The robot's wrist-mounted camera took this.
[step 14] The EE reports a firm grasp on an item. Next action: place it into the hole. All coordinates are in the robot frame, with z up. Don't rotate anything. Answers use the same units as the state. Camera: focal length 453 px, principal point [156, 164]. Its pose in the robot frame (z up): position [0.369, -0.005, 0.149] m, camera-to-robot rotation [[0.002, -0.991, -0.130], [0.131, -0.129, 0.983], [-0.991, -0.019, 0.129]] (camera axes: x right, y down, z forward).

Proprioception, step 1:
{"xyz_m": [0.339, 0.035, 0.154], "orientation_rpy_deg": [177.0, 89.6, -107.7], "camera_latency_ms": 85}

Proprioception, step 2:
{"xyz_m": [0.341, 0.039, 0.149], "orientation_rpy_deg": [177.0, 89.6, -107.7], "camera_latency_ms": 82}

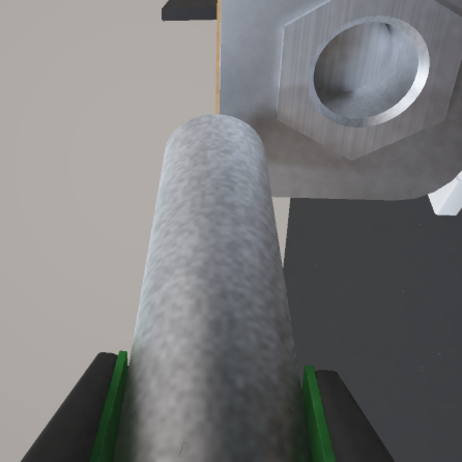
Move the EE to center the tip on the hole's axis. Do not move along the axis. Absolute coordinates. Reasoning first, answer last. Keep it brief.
Now at [0.341, 0.039, 0.149]
Move by [0.011, -0.004, -0.027]
x: 0.341 + 0.011 = 0.352
y: 0.039 - 0.004 = 0.035
z: 0.149 - 0.027 = 0.122
Answer: [0.352, 0.035, 0.122]
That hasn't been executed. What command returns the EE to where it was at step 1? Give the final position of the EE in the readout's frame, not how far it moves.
[0.339, 0.035, 0.154]
